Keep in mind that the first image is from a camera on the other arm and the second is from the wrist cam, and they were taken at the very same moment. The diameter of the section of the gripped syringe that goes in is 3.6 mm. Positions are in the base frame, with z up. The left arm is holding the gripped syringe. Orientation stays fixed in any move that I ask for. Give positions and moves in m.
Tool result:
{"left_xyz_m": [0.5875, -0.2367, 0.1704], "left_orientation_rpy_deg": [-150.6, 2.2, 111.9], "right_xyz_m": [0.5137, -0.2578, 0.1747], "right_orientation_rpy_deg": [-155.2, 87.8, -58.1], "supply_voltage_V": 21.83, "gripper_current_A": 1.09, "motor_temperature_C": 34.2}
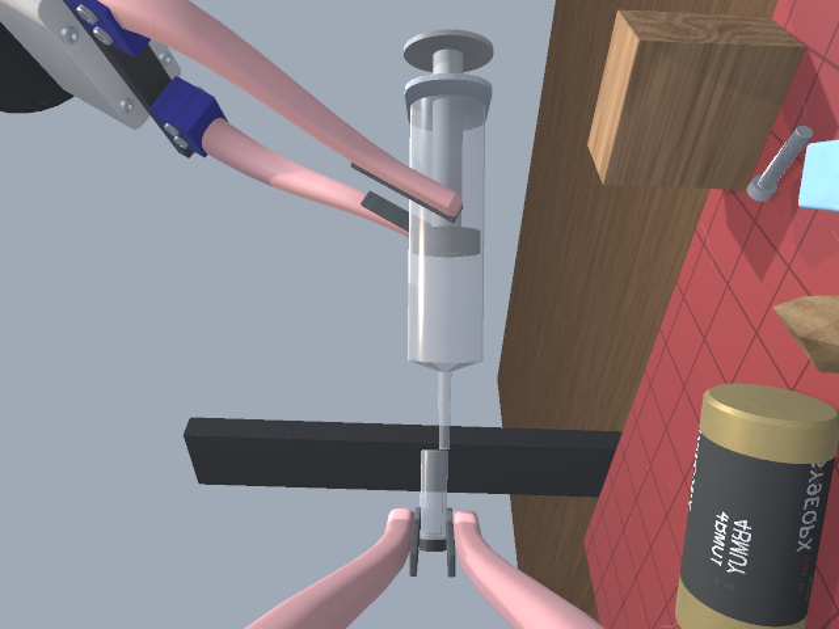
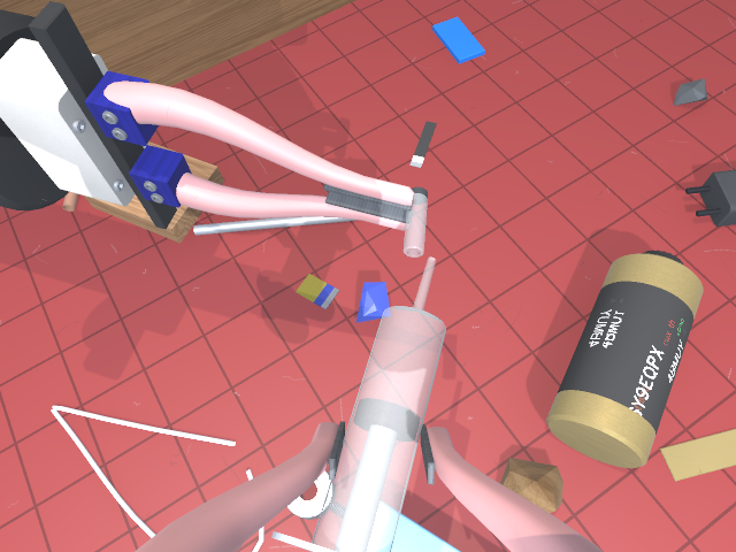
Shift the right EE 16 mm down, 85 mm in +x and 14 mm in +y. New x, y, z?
[0.5987, -0.2438, 0.1587]
